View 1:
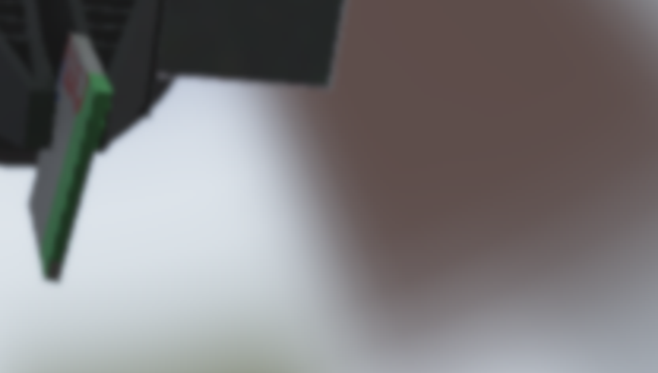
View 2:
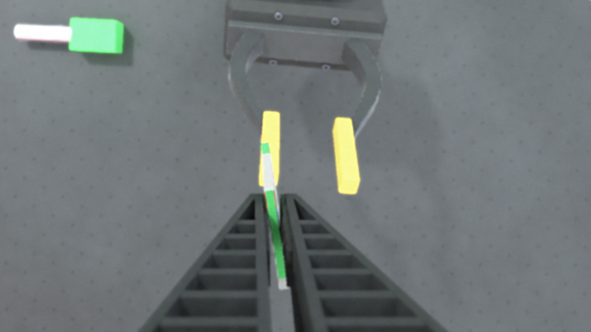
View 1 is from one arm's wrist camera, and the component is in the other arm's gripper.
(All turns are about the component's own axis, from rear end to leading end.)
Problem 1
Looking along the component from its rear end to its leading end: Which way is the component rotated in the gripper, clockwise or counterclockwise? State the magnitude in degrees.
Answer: Counterclockwise, 8.5°
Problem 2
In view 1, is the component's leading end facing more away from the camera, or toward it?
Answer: Toward
